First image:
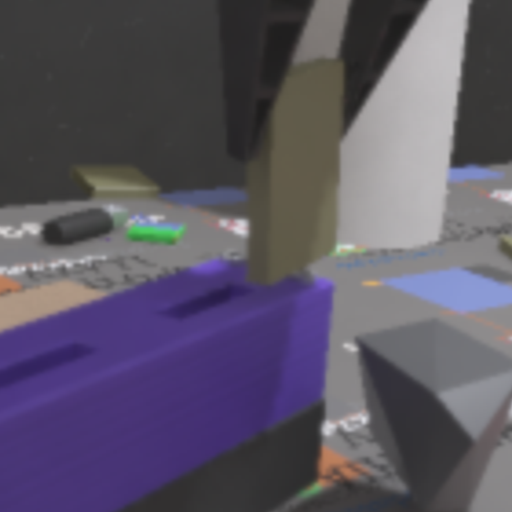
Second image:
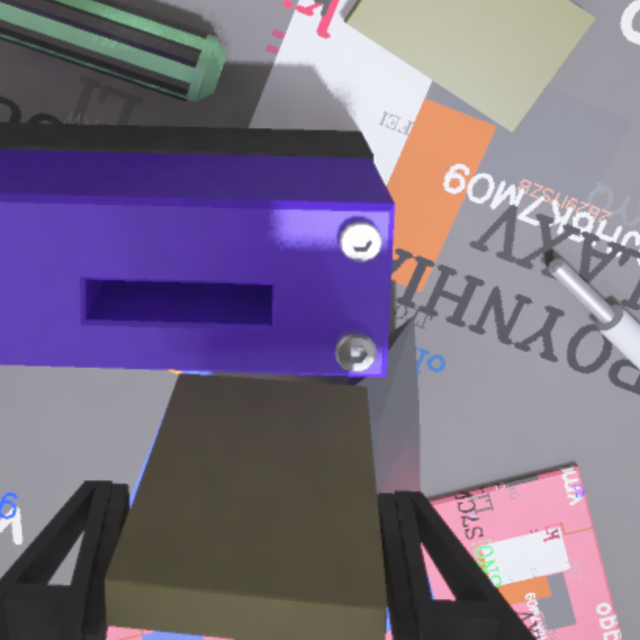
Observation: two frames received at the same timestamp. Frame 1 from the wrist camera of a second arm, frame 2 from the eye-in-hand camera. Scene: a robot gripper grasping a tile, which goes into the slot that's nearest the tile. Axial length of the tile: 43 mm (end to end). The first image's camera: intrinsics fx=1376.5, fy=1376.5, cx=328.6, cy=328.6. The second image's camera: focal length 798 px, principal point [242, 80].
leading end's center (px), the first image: [292, 266]
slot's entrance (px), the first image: [207, 299]
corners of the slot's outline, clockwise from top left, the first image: [151, 311], [232, 281], [258, 288], [179, 318]
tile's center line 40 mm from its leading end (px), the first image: [298, 81]
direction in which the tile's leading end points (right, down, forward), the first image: [-0.04, 0.93, 0.36]
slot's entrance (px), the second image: [178, 304]
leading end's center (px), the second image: [271, 395]
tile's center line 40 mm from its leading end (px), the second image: [245, 596]
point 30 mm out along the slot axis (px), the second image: [152, 409]
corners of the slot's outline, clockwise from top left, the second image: [84, 281], [273, 286], [272, 327], [84, 321]
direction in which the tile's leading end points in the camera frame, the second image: [0.11, -0.14, 0.98]
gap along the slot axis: 7 mm
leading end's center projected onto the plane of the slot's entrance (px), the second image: [271, 372]
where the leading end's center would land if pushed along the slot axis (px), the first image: [290, 295]
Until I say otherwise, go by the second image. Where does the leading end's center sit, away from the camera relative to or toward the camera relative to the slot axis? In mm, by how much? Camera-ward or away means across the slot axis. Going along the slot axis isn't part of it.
away, 10 mm
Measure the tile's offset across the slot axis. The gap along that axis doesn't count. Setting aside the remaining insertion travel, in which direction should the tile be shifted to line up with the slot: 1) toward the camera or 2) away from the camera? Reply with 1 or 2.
1
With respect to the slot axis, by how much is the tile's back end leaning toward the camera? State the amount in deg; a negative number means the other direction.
0.5
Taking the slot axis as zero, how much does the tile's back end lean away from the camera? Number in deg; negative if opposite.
-0.5
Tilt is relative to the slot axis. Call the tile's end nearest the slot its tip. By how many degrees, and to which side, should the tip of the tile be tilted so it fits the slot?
4.5° to the left
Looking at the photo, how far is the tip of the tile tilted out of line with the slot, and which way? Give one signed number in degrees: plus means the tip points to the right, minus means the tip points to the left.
4.5°
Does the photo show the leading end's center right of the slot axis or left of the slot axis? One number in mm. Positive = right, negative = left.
16
